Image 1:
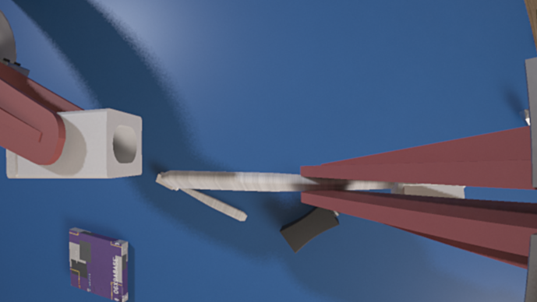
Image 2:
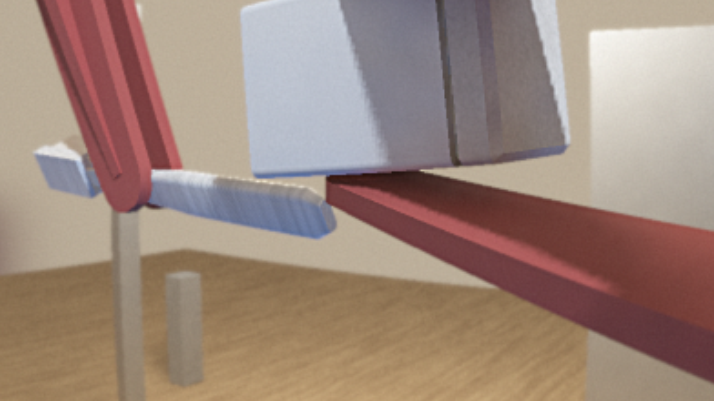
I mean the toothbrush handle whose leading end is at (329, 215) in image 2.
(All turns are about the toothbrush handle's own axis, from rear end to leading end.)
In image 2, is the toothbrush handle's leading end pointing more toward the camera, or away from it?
Toward

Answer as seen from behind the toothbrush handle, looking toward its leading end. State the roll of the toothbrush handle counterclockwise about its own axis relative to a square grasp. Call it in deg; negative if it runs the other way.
-25

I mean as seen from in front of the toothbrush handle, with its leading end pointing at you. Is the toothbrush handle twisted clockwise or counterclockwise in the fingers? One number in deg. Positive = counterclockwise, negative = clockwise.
25

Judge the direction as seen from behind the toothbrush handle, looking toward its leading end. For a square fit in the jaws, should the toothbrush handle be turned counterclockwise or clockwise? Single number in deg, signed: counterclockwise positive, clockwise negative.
25

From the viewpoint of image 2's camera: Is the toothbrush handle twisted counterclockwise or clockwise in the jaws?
Counterclockwise
